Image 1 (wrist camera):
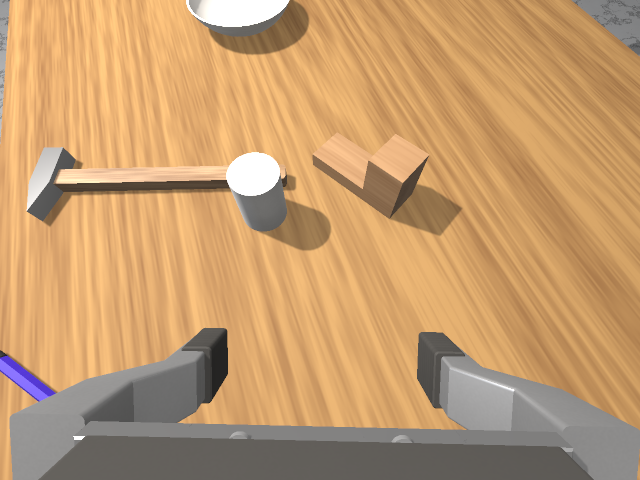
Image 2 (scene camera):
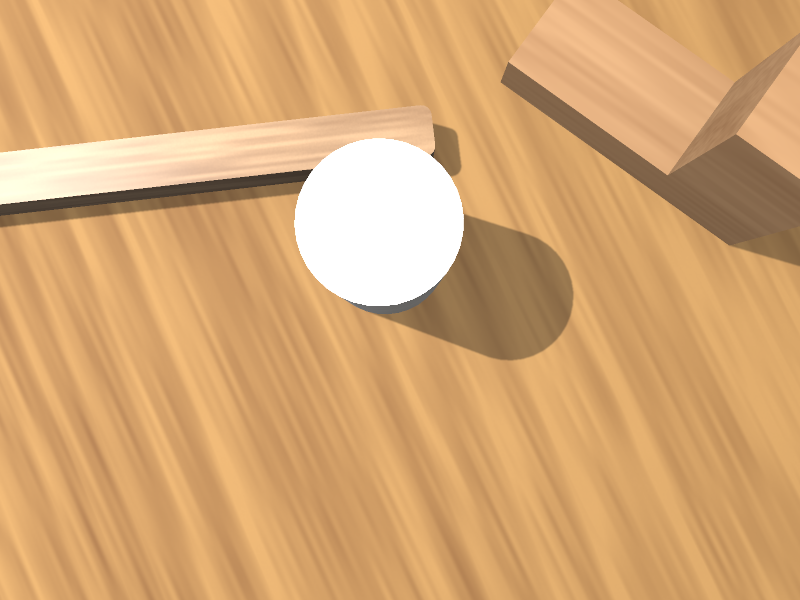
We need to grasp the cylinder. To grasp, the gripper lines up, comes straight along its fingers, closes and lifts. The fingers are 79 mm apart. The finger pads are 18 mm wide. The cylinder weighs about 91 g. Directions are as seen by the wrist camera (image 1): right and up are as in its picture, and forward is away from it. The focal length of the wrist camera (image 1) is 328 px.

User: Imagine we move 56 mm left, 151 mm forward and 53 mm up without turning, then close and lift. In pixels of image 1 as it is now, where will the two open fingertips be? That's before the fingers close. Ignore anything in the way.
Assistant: (212, 232) and (302, 234)

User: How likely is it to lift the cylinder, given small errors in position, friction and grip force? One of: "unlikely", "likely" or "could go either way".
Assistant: unlikely

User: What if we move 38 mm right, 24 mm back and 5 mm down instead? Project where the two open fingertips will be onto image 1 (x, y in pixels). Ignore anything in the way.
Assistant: (317, 392) and (549, 397)

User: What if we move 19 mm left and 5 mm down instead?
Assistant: (182, 364) and (371, 368)

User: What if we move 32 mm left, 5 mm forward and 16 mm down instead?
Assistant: (157, 384) and (339, 388)

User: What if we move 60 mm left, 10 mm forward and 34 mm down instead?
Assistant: (101, 418) and (276, 423)

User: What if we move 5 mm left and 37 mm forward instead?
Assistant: (238, 328) and (387, 331)

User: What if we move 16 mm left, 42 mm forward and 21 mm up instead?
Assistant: (219, 288) and (364, 291)

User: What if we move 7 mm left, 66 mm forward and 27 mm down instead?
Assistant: (247, 358) and (374, 361)
